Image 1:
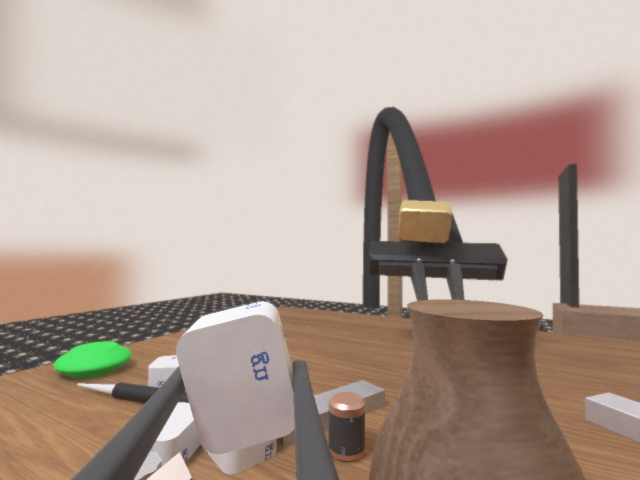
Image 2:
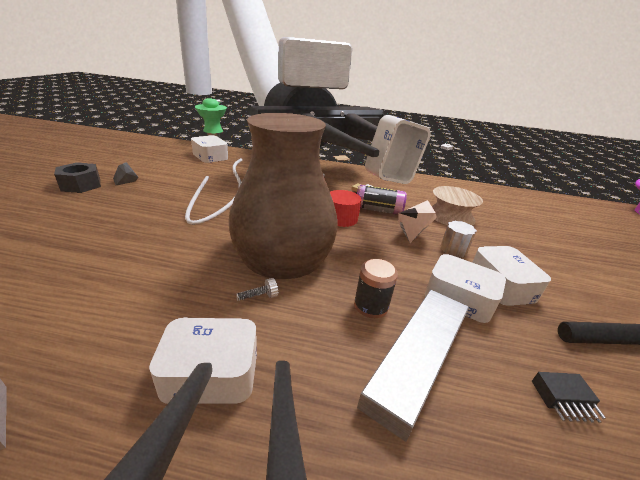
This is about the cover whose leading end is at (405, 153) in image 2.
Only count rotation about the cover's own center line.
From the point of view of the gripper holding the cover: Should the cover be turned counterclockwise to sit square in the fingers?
no
